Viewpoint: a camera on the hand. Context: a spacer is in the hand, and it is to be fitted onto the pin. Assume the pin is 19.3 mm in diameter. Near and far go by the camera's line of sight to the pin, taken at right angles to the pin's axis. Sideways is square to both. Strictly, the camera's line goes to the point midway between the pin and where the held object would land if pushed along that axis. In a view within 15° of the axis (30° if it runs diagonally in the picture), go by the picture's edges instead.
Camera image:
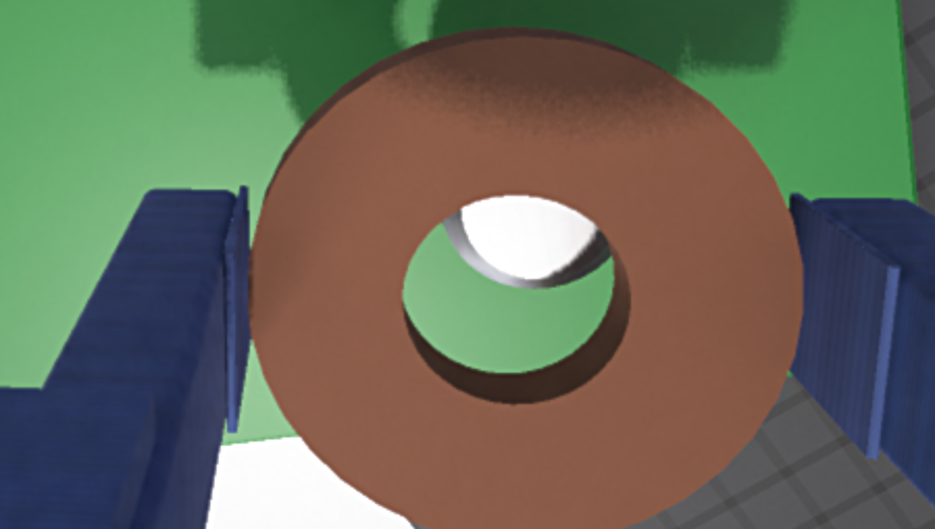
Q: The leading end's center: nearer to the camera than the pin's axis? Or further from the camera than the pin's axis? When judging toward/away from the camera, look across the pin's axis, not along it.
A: further
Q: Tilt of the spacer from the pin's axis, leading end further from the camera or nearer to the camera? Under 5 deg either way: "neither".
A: neither
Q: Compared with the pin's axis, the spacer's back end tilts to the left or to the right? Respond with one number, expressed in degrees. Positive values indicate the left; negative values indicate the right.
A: 1
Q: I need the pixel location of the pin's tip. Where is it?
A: x=540, y=206
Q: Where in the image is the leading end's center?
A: x=505, y=276
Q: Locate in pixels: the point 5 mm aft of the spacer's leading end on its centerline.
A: x=513, y=297
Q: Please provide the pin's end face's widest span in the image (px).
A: 157 px
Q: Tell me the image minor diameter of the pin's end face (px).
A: 144 px
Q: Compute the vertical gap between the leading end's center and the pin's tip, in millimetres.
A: 5.7 mm
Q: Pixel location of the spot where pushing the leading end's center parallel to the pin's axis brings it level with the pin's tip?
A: x=495, y=253
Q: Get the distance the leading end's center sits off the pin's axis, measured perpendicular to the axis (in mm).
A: 6.6 mm
